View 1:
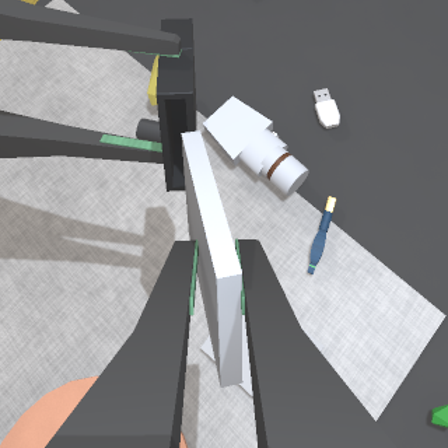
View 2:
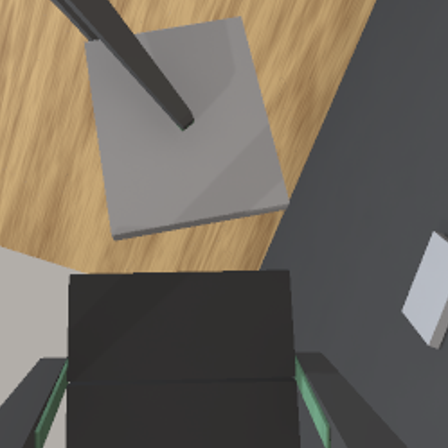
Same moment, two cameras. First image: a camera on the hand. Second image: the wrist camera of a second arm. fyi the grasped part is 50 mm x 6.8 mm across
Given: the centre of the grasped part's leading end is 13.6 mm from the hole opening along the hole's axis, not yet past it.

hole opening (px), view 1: (178, 146)
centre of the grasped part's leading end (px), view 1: (193, 184)
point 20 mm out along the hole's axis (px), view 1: (177, 187)
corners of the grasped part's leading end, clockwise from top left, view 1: (181, 132), (200, 130), (205, 229), (188, 232)
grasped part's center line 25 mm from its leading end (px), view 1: (206, 234)
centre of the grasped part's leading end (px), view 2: (201, 222)
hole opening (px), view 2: (179, 272)
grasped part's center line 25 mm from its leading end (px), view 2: (184, 140)
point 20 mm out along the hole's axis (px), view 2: (177, 197)
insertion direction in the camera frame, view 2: [0.02, 0.97, -0.26]
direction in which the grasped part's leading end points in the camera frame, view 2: [0.18, 0.89, -0.41]
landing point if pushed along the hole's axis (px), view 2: (202, 272)
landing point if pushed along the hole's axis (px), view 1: (193, 156)
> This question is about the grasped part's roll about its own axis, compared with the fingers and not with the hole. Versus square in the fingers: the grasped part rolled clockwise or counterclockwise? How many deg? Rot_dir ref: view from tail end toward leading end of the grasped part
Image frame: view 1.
1° counterclockwise
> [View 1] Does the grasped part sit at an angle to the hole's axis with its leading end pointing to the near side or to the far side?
far side
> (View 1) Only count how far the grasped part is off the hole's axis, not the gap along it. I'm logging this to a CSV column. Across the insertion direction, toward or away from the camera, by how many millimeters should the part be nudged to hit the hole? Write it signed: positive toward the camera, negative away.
6.1
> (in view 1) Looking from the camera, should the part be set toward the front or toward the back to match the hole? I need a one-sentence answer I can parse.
It should be set toward the front.
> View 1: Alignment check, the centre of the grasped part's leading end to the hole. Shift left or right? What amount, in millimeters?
6.0 mm left
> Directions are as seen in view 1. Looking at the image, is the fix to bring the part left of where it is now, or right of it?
The fix is to bring it left.
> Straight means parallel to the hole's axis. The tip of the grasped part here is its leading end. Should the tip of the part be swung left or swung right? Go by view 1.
It should be swung right.
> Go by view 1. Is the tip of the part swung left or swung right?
It's swung left.
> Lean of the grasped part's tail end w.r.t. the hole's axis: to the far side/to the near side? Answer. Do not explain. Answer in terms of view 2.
far side
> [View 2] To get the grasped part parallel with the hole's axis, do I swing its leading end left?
yes
